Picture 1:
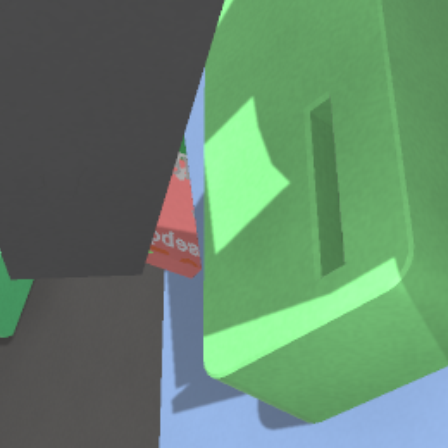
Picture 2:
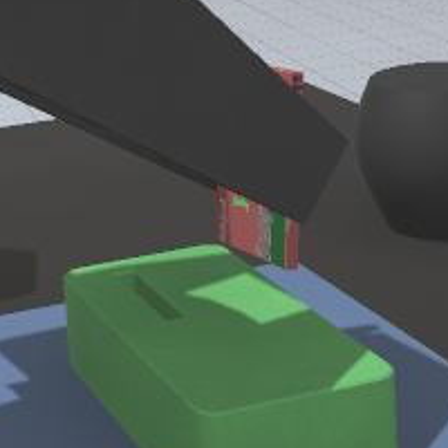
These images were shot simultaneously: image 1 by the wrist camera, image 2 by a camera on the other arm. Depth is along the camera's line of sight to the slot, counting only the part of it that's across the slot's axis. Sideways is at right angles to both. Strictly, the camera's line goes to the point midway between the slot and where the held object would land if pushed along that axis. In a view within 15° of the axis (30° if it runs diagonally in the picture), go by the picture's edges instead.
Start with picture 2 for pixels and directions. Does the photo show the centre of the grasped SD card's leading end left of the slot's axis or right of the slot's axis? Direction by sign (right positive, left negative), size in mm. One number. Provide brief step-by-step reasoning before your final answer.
Leading end at x=254, y=254, slot at x=150, y=293
Gap along the axis ≈ 5.3 mm
Pushed straight in, it lands at x=256, y=283
Its miss has a component of 107.0 px right
Scale that way ≈ 5.94 px/mm
Offset = 107.0 / 5.94 = 18.0 mm
Answer: 18.0

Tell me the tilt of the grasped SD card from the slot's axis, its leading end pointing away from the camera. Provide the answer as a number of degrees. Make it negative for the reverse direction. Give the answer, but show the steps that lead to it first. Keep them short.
Leading end at x=254, y=254
10 mm back along its center line: x=256, y=195
If it were straight, that would be at x=251, y=196
The difference has a component of 1.8 px away from the camera
At about 1.76 px/mm, that's 1.8 / 1.76 = 1.0 mm
Its rear end leans asin(1.0 / 10) = 6° that way, so its leading end points towards the camera
Answer: -6

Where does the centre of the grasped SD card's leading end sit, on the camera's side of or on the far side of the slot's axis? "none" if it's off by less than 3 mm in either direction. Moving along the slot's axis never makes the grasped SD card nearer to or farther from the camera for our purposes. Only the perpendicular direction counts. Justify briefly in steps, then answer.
Picture 2: leading end at x=254, y=254, slot at x=150, y=293
Picture 1: leading end at x=188, y=200, slot at x=322, y=180
Let g be the gap along the axis, d the offset away from picture 2's camera, and s the offset to the right in picture 2
s ≈ 18.0 mm
In picture 2 it looks 5.2 mm out along the axis: 0.94 g + 0.35 d - 0.01 s = 5.2
In picture 1 it looks 11.0 mm across the axis (down is positive): 0.84 d + 0.54 s = 11.0
Solving: g = 5.2 mm, d = 1.5 mm
Answer: none

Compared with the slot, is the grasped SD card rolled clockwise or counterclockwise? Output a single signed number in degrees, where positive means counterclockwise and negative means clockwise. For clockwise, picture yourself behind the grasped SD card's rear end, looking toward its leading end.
5
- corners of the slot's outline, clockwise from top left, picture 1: x=306, y=109, x=326, y=95, x=341, y=262, x=318, y=275
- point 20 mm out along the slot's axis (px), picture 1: x=193, y=98
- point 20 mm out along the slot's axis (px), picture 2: x=141, y=178
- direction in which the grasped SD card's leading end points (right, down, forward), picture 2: [-0.02, 1.00, 0.09]
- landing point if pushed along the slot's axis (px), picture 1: x=218, y=217

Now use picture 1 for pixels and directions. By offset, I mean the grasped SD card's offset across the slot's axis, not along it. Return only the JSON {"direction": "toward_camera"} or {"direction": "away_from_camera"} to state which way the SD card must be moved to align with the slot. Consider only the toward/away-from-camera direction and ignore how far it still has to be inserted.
{"direction": "toward_camera"}

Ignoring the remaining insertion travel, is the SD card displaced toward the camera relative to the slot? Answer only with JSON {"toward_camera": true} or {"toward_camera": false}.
{"toward_camera": false}

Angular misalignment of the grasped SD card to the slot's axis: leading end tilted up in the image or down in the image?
up
